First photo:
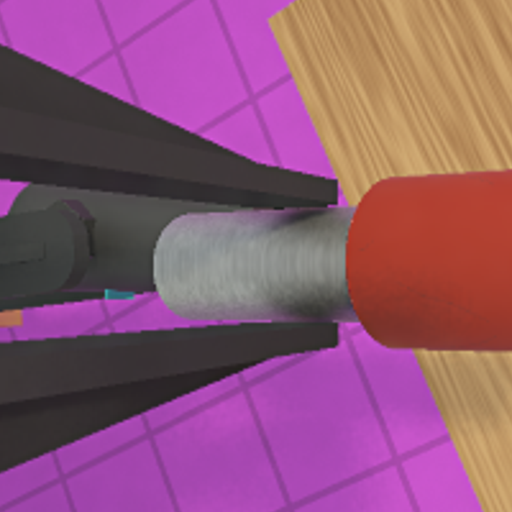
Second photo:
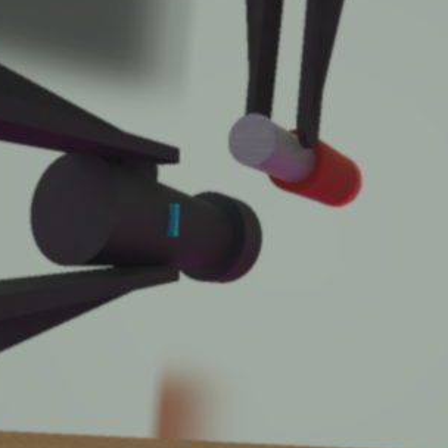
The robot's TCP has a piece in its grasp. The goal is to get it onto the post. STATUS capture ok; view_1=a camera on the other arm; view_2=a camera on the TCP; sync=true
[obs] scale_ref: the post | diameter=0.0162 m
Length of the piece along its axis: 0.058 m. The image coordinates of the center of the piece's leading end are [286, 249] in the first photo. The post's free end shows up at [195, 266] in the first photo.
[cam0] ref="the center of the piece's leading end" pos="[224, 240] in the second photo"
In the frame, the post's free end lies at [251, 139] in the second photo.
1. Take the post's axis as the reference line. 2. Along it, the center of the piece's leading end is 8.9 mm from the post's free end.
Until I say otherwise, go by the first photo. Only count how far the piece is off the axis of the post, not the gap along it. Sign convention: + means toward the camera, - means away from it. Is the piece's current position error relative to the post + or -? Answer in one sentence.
The error is -.
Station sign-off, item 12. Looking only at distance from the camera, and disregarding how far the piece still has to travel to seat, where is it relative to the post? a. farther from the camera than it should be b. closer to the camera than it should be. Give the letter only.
a
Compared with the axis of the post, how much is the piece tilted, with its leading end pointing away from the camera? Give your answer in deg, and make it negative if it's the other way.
+4
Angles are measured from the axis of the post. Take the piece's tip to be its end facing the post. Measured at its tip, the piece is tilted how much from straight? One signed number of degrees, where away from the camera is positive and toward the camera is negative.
+4°
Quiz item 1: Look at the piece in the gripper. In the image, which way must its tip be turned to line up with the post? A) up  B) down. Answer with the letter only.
A
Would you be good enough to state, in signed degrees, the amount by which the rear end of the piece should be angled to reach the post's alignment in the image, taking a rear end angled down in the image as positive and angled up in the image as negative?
+4°
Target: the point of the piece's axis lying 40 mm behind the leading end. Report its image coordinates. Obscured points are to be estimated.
[121, 238]
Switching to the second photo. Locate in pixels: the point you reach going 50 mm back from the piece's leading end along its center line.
[100, 214]
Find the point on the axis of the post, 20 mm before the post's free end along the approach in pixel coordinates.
[220, 124]
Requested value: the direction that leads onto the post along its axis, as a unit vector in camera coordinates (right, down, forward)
[0.35, 0.03, 0.93]
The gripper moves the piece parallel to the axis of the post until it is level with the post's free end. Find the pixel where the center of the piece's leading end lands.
[238, 241]
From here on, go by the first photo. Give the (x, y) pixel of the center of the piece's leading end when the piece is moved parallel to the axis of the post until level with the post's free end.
[325, 248]
